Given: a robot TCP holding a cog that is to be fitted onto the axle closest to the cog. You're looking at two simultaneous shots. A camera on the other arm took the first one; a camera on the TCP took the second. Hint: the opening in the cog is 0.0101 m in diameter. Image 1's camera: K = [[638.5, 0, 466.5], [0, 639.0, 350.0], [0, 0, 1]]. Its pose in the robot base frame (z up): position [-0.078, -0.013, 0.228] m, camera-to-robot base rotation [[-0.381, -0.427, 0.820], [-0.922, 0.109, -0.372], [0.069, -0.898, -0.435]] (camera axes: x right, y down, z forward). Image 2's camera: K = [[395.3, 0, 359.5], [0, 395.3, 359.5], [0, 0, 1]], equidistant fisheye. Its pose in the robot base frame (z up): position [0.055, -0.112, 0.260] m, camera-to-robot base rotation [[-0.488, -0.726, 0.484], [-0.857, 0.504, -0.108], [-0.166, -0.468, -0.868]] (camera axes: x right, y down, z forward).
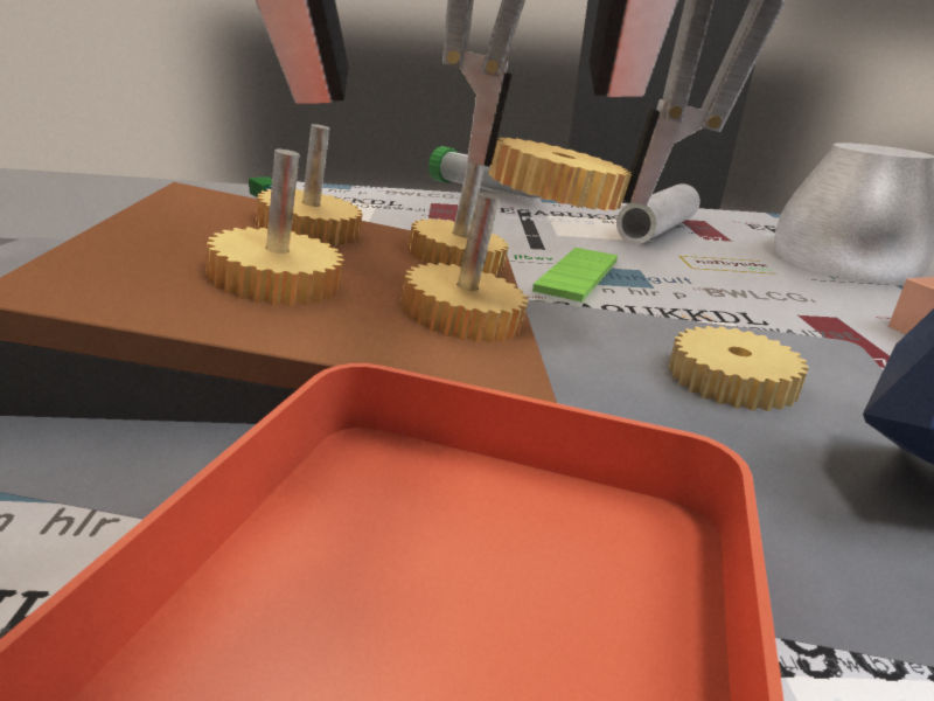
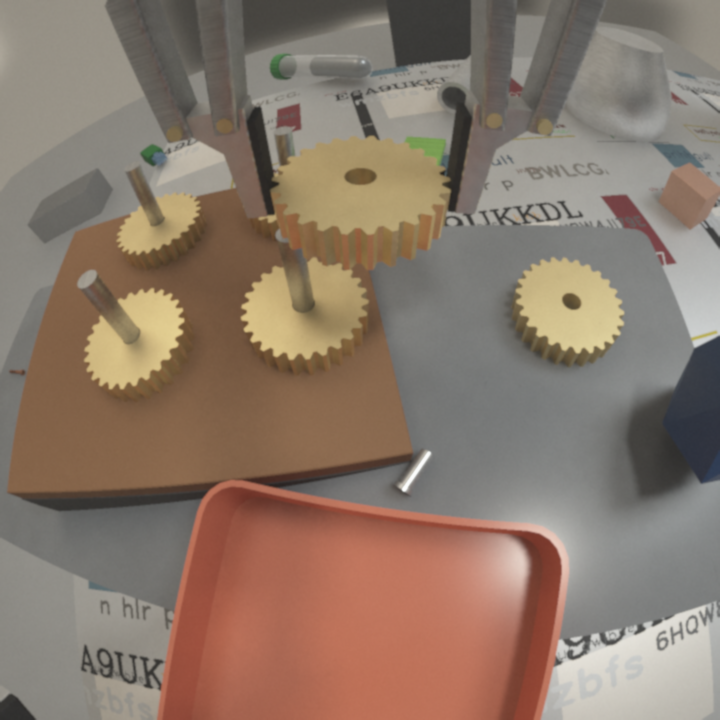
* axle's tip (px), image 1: (489, 195)
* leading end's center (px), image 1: (554, 189)
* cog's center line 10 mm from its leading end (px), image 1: (561, 164)
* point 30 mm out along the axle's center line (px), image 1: (506, 121)
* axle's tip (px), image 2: (288, 233)
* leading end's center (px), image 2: (361, 210)
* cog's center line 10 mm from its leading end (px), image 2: (360, 185)
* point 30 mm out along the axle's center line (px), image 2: (274, 161)
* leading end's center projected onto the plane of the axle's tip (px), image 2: (361, 230)
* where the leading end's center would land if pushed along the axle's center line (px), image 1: (548, 210)
